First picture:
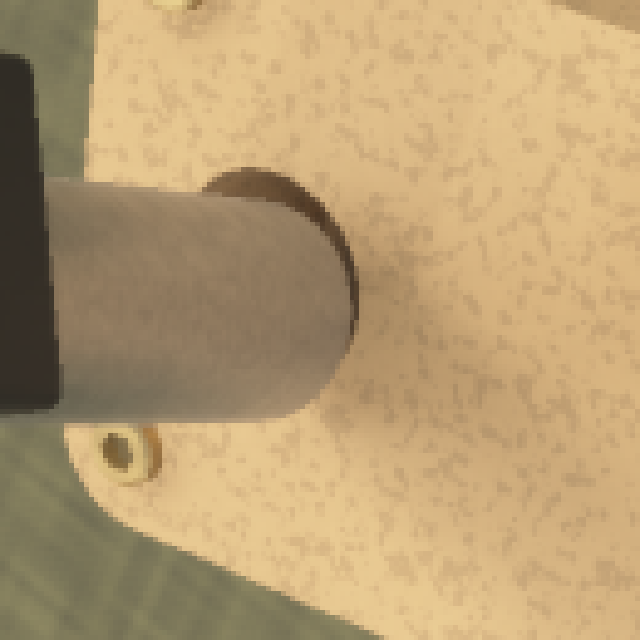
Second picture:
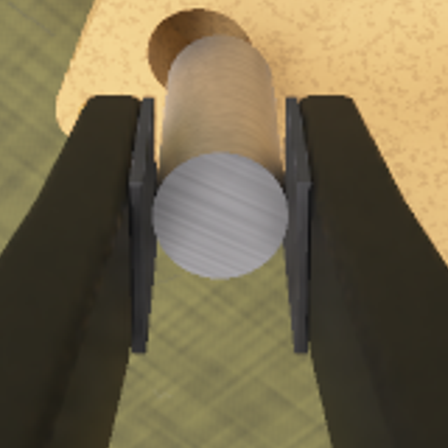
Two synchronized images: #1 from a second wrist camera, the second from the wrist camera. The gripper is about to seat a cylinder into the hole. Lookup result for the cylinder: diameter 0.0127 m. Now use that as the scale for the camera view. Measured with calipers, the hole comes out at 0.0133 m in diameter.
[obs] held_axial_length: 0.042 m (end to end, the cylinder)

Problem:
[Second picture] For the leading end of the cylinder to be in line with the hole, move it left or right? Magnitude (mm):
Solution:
3.1 mm left
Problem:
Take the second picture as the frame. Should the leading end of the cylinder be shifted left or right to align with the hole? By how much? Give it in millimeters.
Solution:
3.1 mm left
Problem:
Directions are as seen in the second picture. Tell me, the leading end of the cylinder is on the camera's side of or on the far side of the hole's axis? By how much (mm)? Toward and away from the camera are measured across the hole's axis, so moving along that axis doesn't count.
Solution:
0.5 mm to the far side
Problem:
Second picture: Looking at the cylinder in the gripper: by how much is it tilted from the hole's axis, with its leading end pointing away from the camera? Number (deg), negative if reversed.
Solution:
15
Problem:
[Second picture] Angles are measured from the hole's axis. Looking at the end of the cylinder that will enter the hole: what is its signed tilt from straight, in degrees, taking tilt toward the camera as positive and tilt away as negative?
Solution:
-15°
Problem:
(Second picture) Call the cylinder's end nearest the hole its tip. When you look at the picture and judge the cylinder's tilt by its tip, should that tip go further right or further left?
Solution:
The tip should go further right.
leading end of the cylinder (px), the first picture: [254, 311]
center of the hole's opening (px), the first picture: [266, 278]
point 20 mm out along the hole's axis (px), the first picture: [16, 361]
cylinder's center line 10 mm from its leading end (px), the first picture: [140, 306]
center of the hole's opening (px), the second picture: [200, 56]
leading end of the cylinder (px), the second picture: [220, 86]
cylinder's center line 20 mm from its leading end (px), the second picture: [220, 140]
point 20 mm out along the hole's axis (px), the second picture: [179, 146]
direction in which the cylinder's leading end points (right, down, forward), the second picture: [0.00, -0.35, 0.94]
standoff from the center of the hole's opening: 4.9 mm
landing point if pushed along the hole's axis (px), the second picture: [224, 65]
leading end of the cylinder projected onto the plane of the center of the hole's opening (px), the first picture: [310, 292]
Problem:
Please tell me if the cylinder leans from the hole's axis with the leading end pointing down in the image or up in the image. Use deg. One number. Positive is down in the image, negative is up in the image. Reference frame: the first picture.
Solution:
13
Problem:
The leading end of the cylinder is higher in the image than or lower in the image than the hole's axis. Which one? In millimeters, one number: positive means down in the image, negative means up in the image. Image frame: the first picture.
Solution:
1.6
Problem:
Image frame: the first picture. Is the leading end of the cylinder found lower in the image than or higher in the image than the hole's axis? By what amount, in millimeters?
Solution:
1.6 mm lower
